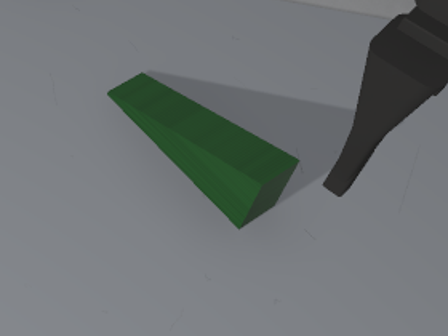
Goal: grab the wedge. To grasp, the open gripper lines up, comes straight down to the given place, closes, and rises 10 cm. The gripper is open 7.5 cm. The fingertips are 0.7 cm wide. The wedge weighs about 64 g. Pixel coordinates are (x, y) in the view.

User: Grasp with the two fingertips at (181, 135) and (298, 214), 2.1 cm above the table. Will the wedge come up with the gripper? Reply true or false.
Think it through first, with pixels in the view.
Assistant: Way in: a finger hits the wedge at (178, 134).
Answer: false
